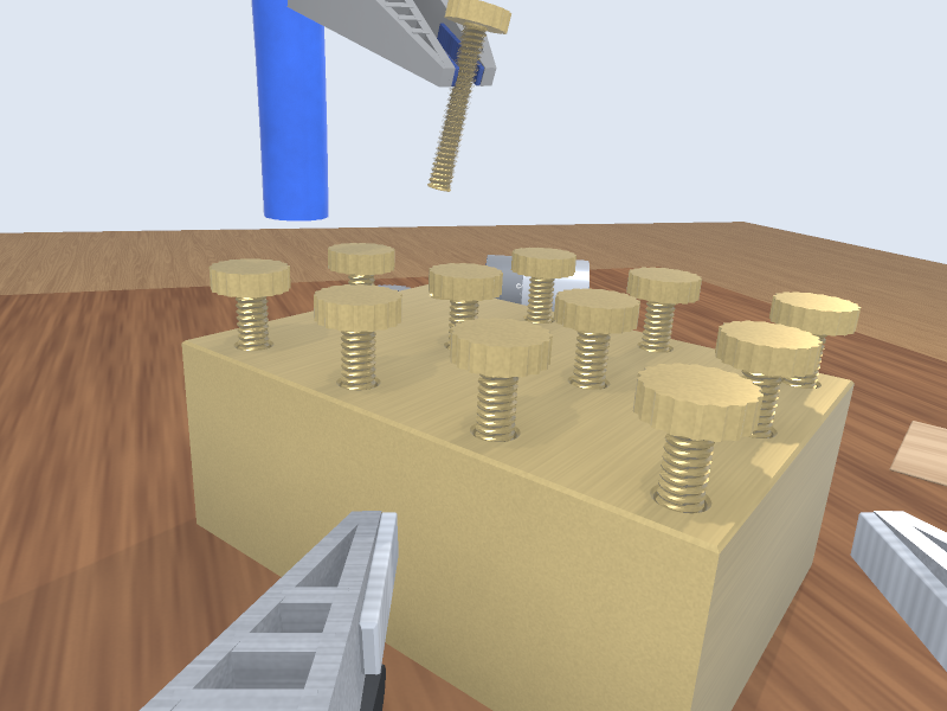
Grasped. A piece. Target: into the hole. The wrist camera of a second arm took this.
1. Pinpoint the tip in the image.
(438, 188)
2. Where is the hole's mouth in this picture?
(443, 296)
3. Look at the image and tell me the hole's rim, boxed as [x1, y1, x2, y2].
[430, 292, 456, 299]
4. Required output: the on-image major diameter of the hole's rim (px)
26 px
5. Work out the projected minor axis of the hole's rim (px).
6 px
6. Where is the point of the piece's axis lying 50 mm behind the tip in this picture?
(476, 22)
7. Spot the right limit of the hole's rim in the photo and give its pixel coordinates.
(456, 296)
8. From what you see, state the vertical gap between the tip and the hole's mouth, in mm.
35.6 mm
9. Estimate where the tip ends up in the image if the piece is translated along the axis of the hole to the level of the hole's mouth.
(435, 297)
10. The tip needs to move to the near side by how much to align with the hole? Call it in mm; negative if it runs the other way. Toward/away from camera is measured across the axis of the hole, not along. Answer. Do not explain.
-1.8
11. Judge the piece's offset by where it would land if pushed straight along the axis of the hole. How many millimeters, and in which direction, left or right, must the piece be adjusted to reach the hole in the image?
2.7 mm, right
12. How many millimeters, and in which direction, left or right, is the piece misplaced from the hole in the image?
2.7 mm, left
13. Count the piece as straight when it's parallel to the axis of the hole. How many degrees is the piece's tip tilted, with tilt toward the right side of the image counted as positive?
-11°
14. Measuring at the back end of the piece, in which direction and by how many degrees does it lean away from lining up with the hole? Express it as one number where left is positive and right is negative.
-11°
